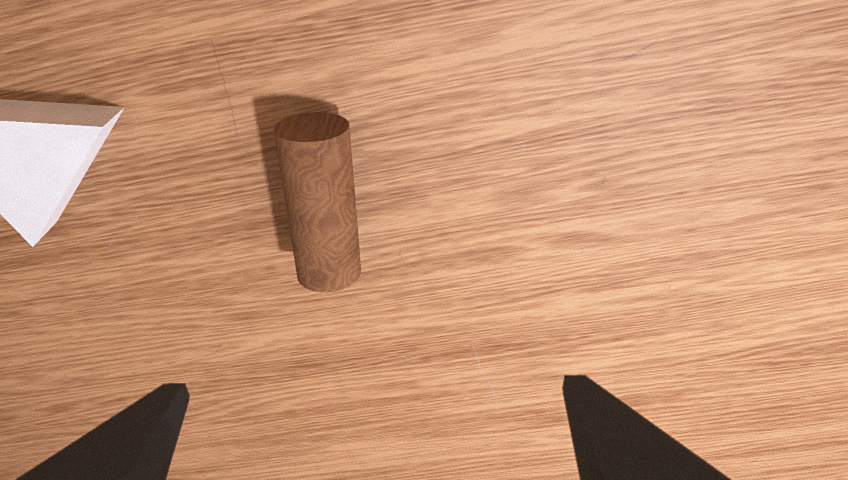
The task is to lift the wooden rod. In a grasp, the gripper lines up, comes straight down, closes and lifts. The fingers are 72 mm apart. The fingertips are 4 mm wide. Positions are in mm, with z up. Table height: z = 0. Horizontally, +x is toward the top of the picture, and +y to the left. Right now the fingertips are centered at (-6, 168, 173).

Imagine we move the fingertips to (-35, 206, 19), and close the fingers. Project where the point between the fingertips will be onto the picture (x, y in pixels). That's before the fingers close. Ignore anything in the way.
(313, 162)

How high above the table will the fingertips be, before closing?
19 mm

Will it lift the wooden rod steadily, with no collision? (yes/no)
yes
